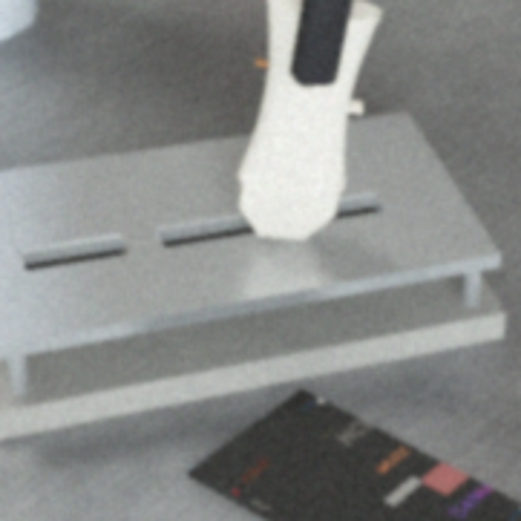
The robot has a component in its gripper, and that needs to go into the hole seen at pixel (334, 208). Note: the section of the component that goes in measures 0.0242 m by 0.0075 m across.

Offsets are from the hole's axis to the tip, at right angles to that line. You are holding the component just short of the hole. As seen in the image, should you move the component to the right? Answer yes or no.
Yes

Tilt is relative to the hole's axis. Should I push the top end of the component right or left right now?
Left

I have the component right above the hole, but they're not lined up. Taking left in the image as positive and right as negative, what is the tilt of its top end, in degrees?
-7°

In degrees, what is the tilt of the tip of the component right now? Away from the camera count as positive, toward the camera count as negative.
+8°

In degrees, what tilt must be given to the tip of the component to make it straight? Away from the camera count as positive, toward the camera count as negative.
-8°

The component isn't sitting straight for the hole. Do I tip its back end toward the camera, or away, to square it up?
Away

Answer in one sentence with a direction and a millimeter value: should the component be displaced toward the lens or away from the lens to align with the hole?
It should be displaced 13 mm away from the lens.

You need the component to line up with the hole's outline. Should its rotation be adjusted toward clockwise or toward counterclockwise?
It should be adjusted toward counterclockwise.

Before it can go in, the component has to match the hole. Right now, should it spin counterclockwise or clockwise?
counterclockwise

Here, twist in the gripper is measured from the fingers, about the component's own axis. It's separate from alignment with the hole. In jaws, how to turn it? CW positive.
-16°

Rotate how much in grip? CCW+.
+16°

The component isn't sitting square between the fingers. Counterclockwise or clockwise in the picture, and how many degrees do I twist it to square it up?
Counterclockwise, 16°
